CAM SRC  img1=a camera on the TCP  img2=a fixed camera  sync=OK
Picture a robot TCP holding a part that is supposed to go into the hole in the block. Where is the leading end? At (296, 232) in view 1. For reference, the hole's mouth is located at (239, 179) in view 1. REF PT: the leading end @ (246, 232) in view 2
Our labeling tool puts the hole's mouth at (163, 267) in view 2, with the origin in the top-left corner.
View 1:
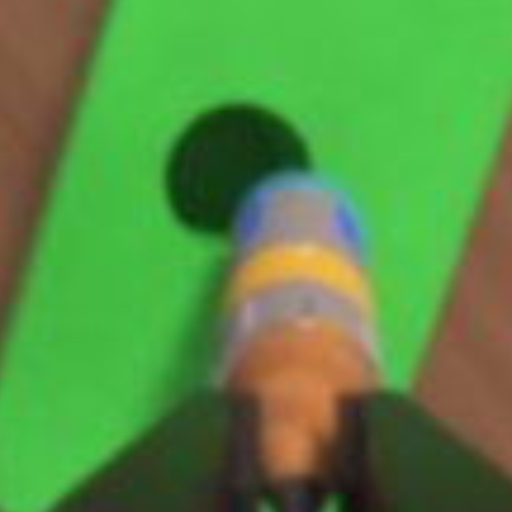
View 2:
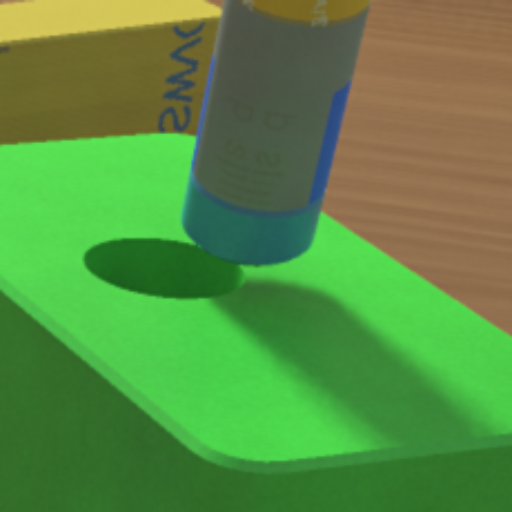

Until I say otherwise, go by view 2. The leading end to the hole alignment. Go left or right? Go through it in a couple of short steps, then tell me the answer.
Leading end at (246, 232), hole at (163, 267)
Gap along the axis ≈ 5.6 mm
Pushed straight in, it lands at (239, 274)
Its miss has a component of 75.3 px right
Scale that way ≈ 8.05 px/mm
Offset = 75.3 / 8.05 = 9.4 mm
Answer: Left

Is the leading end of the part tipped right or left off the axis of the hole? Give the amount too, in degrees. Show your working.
Leading end at (246, 232)
20 mm back along its center line: (276, 94)
If it were straight, that would be at (272, 77)
The difference has a component of 5.9 px right
At about 8.42 px/mm, that's 5.9 / 8.42 = 0.7 mm
Its back end leans asin(0.7 / 20) = 2° that way, so its leading end points left
Answer: 2 degrees left

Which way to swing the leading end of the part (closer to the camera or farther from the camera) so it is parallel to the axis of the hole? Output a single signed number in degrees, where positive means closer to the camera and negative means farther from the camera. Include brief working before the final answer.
If it were straight, the part would be seen about 70° from end-on
It's seen about 57° from end-on
Its back end leans 70 - 57 = 13° closer to the camera, so its leading end points farther from the camera
Answer: 13
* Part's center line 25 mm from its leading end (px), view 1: (296, 290)
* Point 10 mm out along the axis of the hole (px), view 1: (250, 185)
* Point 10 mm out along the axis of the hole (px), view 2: (175, 192)
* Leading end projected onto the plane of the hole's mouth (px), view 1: (289, 228)

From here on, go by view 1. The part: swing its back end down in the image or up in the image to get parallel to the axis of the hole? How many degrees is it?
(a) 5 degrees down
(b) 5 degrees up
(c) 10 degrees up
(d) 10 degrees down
c

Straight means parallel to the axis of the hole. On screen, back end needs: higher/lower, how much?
Higher, 10°

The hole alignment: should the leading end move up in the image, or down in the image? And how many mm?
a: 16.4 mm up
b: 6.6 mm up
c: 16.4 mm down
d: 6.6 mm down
b

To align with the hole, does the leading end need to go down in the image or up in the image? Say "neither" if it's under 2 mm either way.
Up

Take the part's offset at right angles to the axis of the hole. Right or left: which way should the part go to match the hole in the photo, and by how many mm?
Left, 6.7 mm

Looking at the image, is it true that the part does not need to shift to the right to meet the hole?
Yes
